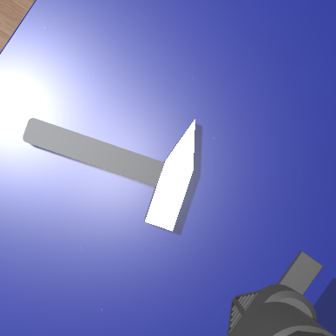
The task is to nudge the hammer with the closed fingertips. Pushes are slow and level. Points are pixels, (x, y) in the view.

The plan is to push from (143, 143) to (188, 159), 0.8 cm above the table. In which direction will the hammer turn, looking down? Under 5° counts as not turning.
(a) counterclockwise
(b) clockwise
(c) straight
b
